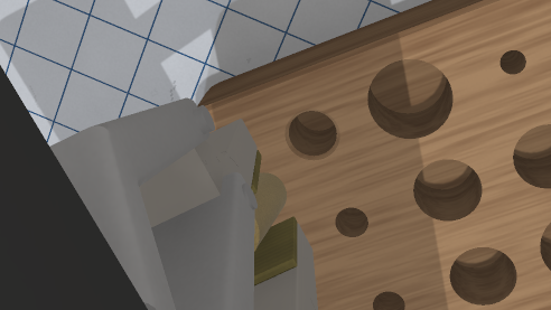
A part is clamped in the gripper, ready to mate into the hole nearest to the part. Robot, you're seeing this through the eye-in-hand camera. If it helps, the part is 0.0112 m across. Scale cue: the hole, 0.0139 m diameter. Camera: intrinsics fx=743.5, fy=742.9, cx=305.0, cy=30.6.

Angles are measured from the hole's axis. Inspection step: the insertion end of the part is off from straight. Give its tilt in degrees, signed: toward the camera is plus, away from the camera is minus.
-18°
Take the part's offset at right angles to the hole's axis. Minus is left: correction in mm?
8 mm
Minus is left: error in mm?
-8 mm
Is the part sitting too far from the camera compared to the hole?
Yes
